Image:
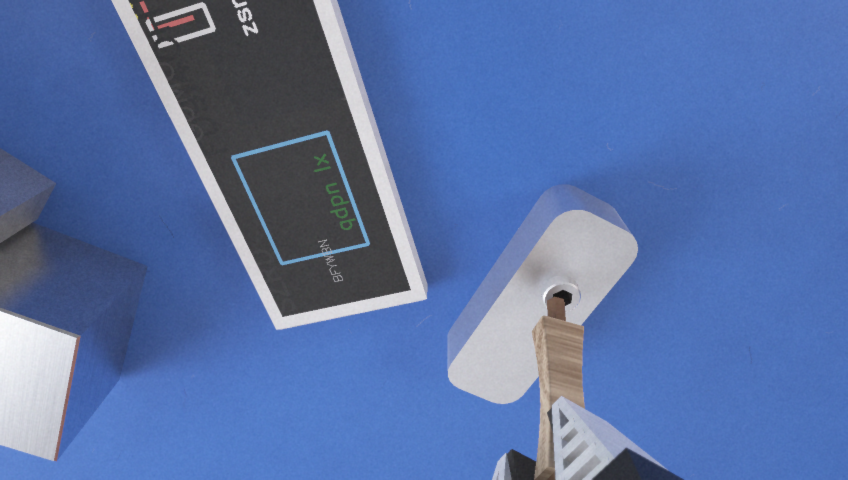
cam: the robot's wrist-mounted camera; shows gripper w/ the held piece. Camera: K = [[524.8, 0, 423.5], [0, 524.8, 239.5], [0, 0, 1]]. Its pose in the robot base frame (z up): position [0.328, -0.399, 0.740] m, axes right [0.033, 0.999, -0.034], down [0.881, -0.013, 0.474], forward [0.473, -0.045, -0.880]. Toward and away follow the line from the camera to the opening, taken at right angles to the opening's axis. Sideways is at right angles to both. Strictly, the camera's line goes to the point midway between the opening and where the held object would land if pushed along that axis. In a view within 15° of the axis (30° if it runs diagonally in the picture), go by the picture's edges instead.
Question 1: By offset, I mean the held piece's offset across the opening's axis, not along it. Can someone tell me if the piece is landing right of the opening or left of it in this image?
It's landing left of it.

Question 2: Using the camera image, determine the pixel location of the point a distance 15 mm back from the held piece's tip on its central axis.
[558, 348]

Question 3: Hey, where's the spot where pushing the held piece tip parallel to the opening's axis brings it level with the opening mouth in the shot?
[555, 301]

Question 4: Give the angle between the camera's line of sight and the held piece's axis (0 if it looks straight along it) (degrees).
49

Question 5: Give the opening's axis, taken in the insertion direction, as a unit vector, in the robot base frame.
[0.00, 0.00, -1.00]

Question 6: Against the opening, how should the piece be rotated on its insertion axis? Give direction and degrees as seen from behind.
Clockwise 12°

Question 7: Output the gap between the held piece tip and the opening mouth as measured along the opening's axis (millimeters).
1

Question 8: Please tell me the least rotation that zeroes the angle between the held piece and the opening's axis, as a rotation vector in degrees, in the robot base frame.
[-7, -14, 0]

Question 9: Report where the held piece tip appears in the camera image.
[555, 302]

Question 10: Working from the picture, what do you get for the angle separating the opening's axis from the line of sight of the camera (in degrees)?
37

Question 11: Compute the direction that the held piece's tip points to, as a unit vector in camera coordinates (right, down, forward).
[0.14, -0.67, 0.73]

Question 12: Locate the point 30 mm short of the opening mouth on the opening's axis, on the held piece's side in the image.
[589, 377]

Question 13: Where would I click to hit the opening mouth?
[562, 298]

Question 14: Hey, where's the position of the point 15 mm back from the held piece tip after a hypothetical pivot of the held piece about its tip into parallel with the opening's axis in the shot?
[567, 338]

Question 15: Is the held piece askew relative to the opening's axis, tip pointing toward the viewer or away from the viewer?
Toward

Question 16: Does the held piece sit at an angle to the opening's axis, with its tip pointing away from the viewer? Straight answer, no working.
No

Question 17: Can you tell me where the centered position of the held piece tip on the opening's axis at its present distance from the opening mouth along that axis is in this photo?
[562, 300]

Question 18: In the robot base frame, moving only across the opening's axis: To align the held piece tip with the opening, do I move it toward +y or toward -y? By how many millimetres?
2 mm +y
